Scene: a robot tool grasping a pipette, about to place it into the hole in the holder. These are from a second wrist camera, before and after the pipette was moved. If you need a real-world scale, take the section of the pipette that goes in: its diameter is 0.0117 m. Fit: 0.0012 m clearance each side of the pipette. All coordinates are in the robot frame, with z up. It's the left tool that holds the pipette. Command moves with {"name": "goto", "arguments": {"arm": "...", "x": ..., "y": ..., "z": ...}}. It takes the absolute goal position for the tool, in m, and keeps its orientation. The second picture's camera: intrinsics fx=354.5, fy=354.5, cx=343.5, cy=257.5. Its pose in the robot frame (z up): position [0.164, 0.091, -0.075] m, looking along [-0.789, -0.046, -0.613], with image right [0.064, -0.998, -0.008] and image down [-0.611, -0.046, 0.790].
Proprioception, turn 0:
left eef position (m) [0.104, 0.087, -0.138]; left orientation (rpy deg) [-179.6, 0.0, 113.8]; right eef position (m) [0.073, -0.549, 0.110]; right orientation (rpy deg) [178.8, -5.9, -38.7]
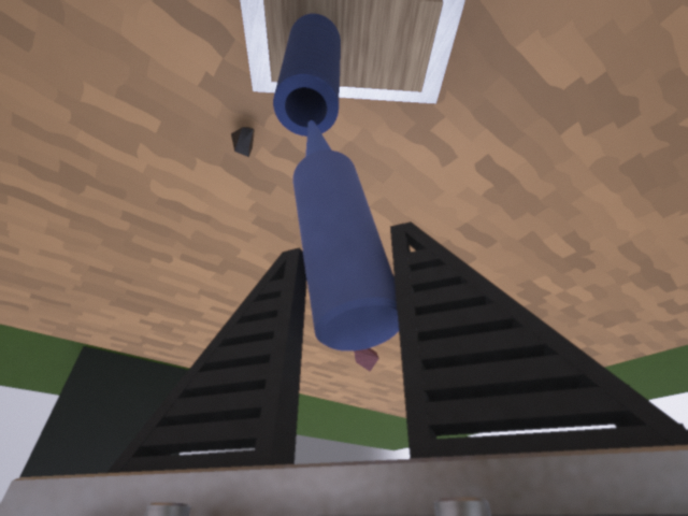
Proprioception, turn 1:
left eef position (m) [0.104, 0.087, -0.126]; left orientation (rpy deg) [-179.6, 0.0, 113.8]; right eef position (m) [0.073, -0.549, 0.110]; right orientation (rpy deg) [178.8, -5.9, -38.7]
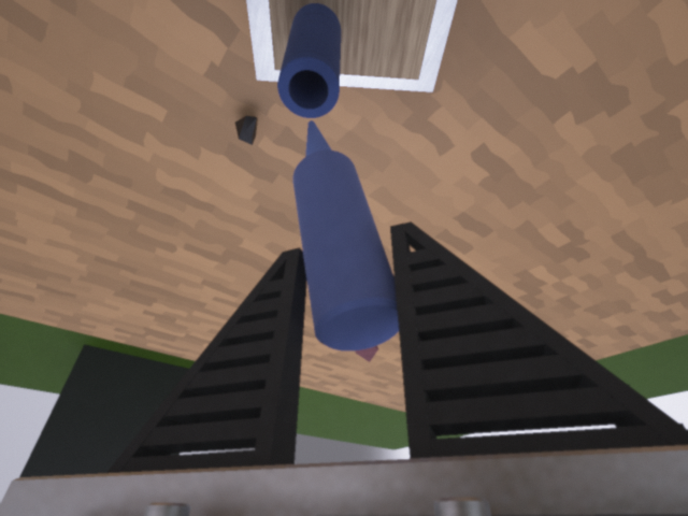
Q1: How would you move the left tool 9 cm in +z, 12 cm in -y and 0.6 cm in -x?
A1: {"name": "goto", "arguments": {"arm": "left", "x": 0.098, "y": -0.033, "z": -0.036}}
